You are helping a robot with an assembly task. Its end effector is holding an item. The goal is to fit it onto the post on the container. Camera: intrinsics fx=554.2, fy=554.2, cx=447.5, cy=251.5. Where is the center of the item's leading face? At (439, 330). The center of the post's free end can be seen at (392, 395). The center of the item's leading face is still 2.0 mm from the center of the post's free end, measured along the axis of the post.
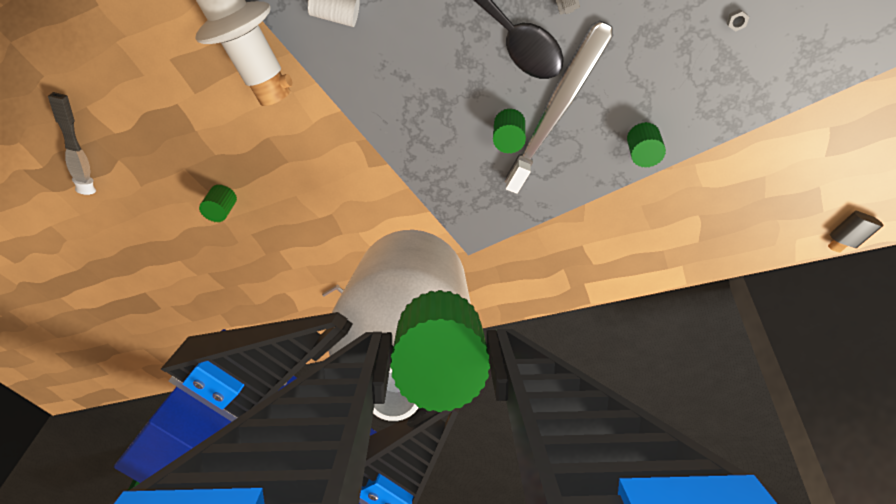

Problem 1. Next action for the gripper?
Shift the item 11 mm left and 20 mm away from the camera. Then slide it straight on.

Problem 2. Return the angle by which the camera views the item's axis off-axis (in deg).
21°

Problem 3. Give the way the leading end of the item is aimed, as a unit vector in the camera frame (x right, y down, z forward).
[-0.02, -0.22, 0.98]

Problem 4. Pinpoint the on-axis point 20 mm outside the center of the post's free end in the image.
(386, 436)

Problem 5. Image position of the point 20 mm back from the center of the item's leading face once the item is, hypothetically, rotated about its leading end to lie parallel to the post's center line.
(440, 363)

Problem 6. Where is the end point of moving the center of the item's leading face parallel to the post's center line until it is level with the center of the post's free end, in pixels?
(439, 327)

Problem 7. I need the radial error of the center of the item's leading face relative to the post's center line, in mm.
22 mm
